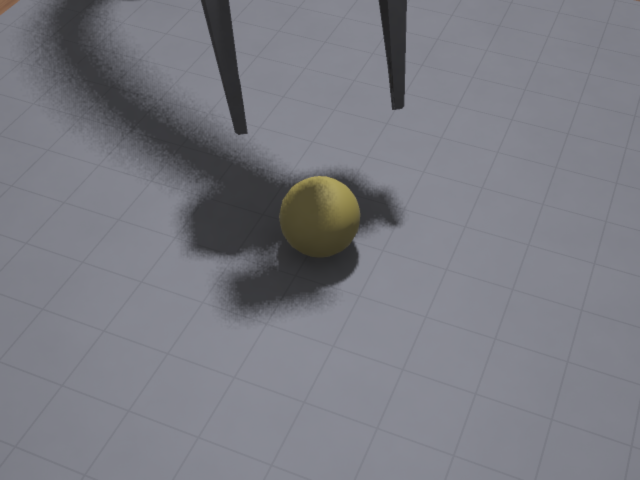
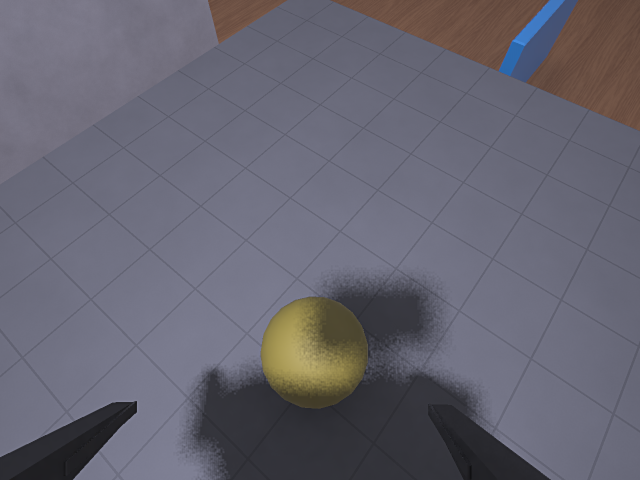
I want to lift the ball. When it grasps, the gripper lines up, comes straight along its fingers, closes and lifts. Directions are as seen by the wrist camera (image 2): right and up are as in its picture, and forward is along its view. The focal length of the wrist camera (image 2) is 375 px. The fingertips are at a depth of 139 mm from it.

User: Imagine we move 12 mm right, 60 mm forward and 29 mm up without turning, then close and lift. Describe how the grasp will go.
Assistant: It slips out as the fingers close.

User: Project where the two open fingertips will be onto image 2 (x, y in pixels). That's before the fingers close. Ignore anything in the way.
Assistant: (214, 301) and (417, 302)

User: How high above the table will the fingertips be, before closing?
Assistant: 51 mm

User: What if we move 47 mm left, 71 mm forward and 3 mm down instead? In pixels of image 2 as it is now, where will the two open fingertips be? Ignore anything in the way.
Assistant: (116, 355) and (308, 356)

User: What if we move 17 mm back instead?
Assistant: (112, 429) and (442, 432)
